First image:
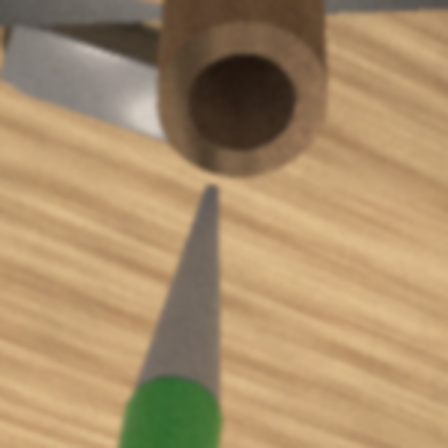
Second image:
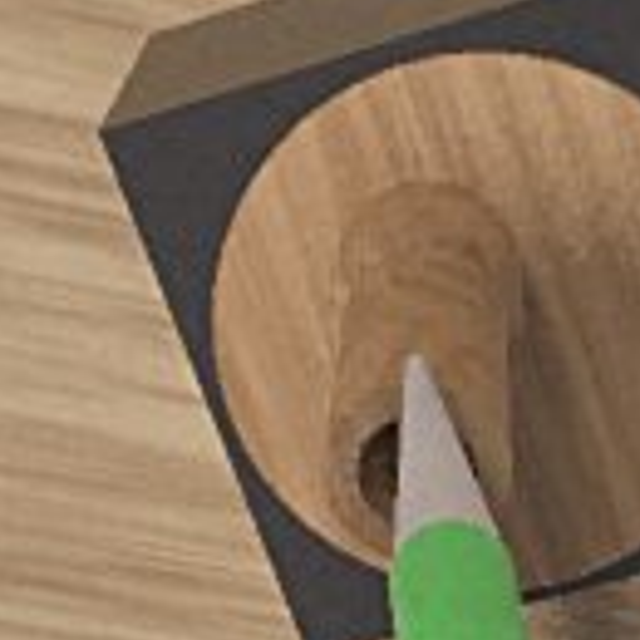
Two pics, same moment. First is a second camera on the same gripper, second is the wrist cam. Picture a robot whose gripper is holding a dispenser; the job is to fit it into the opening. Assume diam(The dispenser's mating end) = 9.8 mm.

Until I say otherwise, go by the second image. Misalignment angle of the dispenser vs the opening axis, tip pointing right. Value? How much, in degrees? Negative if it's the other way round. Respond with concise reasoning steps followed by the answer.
Tip at [415, 363]
50 mm back along its center line: [460, 625]
If it were straight, that would be at [399, 598]
The difference has a component of 62.7 px right
At about 12.47 px/mm, that's 62.7 / 12.47 = 5.0 mm
Its rear end leans asin(5.0 / 50) = 6° that way, so its tip points left
So: -6
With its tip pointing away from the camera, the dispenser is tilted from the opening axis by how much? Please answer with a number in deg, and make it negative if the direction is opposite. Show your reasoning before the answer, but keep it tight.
Tip at [415, 363]
50 mm back along its center line: [460, 625]
If it were straight, that would be at [399, 598]
The difference has a component of 24.9 px away from the camera
At about 11.13 px/mm, that's 24.9 / 11.13 = 2.2 mm
Its rear end leans asin(2.2 / 50) = 3° that way, so its tip points toward the camera
So: -3
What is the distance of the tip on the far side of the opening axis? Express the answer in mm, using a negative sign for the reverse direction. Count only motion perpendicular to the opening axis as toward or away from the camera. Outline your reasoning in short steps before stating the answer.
The second image: tip at [415, 363], opening at [416, 474]
The first image: tip at [211, 190], opening at [241, 103]
Let g be the gap along the axis, d the offset away from the second image's camera, and s the offset to the right in the second image
s ≈ -0.8 mm
In the second image it looks -10.7 mm out along the axis: 0.41 g + 0.91 d = -10.7
In the first image it looks 9.6 mm out along the axis: 0.55 g - 0.78 d - 0.3 s = 9.6
Solving: g = 0.2 mm, d = -11.9 mm
So: -11.9
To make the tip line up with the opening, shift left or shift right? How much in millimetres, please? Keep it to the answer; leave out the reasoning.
right, 0.8 mm
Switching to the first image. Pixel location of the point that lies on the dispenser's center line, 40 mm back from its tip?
[175, 404]
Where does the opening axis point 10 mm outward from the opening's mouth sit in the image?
[241, 157]
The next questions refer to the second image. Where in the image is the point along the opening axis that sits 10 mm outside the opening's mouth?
[413, 516]
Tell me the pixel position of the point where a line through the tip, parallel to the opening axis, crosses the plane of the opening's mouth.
[415, 362]
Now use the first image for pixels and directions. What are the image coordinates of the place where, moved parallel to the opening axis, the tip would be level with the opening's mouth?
[211, 189]
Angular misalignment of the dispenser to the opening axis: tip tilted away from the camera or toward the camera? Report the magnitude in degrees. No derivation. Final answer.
away, 4°
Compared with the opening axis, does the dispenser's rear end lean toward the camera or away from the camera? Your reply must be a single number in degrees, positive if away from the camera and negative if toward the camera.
-4
